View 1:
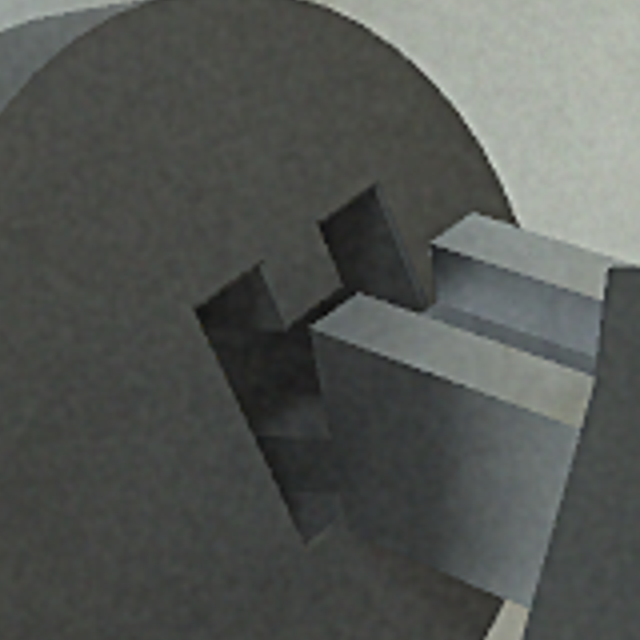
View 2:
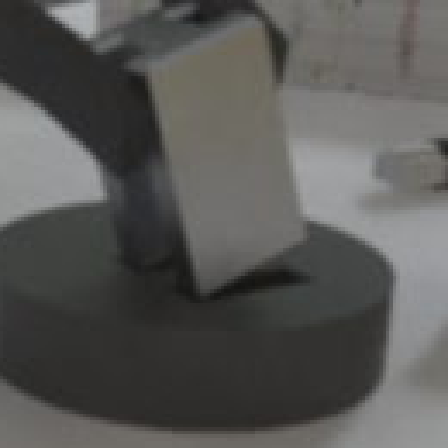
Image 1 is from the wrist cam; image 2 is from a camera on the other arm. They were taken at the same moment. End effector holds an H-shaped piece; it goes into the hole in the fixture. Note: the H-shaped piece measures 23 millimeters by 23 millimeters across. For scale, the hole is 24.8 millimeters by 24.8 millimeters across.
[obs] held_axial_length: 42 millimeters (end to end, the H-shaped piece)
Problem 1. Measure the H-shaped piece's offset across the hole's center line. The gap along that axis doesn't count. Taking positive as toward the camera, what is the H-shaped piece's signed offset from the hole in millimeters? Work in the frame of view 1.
-3.7 mm
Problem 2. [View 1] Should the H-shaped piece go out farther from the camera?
No
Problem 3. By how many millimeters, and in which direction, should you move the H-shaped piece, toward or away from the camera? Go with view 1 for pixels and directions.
3.7 mm toward the camera
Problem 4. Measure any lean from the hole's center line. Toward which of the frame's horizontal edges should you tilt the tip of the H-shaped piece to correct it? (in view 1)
Toward the bottom edge
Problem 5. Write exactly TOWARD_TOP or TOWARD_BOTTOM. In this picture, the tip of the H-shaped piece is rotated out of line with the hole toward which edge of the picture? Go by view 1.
TOWARD_TOP
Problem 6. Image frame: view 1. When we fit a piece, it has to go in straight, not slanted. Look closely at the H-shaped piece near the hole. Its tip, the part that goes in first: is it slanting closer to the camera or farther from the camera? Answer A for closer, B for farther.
A
